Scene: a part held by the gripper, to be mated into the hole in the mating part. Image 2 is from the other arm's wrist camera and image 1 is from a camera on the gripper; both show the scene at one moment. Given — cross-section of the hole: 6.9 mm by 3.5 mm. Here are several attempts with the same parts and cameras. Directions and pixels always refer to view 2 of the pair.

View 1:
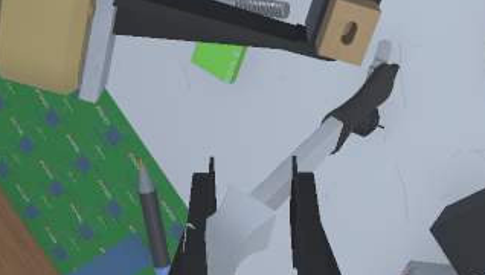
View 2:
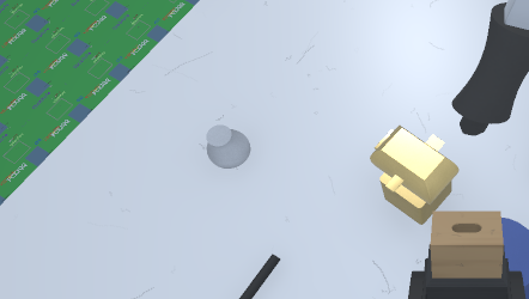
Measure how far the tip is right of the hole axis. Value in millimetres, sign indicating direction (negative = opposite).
0
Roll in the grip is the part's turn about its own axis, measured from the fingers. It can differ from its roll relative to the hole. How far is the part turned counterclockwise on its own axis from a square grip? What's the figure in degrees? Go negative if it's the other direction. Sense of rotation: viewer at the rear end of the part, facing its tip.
-11.4
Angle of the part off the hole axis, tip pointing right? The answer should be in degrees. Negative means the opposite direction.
-16.2
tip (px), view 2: x=469, y=132

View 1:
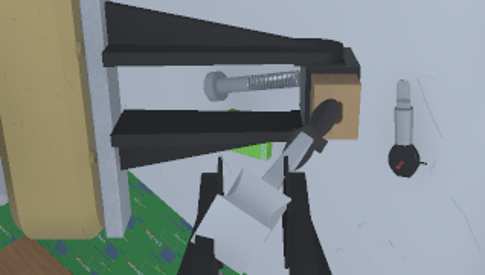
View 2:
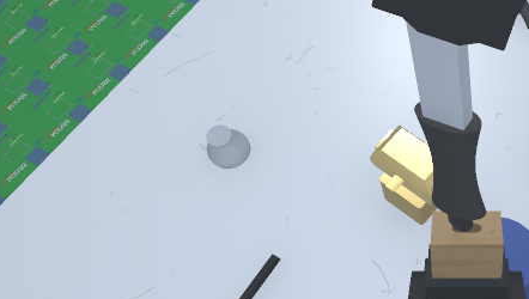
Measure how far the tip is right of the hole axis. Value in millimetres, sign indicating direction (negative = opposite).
-1
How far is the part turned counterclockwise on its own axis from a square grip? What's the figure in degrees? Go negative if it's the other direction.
-29.2
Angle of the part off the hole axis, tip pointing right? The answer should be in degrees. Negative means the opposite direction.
3.8
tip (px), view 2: x=461, y=228

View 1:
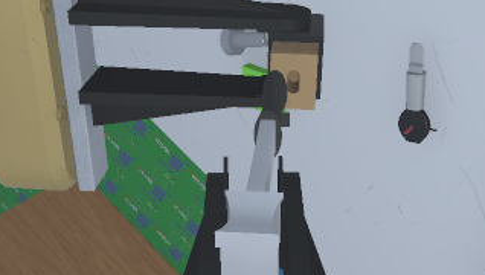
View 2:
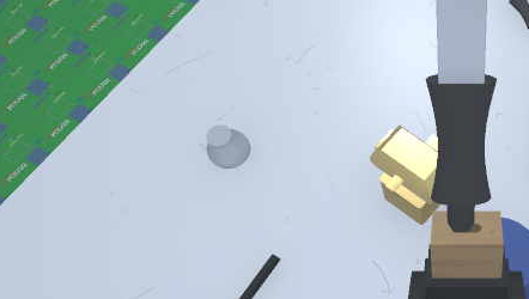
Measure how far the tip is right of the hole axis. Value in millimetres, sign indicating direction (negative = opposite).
-1
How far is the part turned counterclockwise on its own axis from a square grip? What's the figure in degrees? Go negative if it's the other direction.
0.3
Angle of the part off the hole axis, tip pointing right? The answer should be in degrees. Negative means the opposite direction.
-0.4
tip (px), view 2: x=460, y=230

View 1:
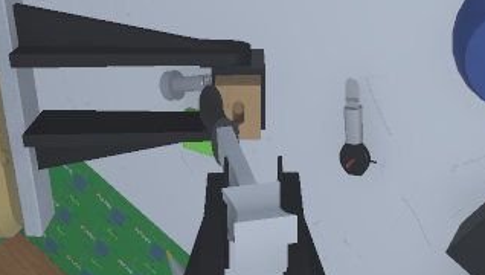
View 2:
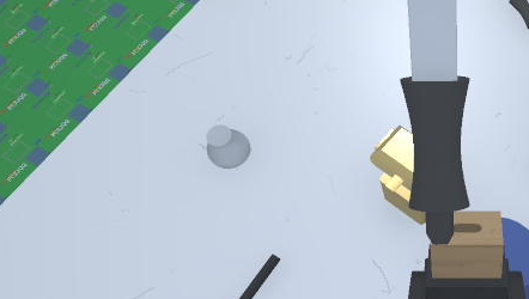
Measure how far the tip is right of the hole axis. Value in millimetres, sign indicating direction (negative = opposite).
-6
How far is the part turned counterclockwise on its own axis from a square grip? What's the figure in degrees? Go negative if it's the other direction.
2.1
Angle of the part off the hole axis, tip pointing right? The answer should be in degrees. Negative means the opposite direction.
0.1
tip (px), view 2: x=440, y=243

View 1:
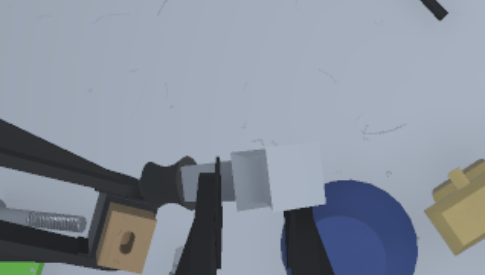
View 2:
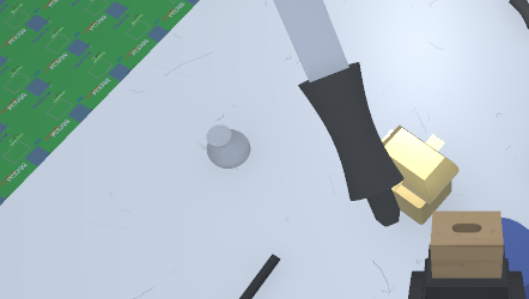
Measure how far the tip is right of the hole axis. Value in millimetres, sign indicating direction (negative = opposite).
-18
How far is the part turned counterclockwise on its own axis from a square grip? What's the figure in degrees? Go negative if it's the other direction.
7.0
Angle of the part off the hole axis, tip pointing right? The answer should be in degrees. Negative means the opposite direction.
15.9
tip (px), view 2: x=391, y=223

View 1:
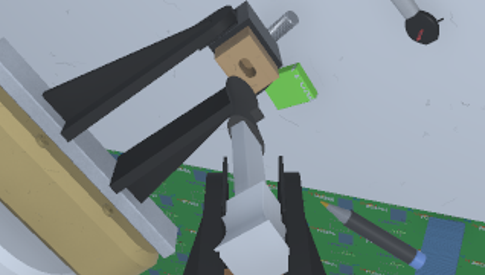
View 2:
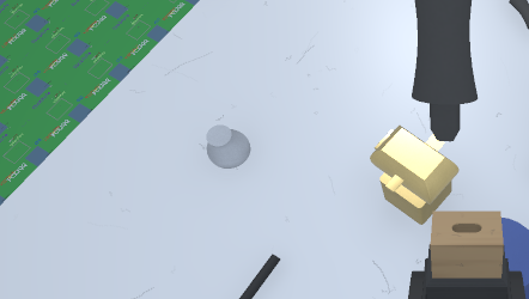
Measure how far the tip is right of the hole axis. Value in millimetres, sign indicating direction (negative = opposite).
-5
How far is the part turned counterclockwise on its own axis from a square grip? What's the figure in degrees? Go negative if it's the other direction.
30.9
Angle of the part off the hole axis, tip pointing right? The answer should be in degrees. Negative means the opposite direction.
-0.5
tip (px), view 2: x=445, y=139
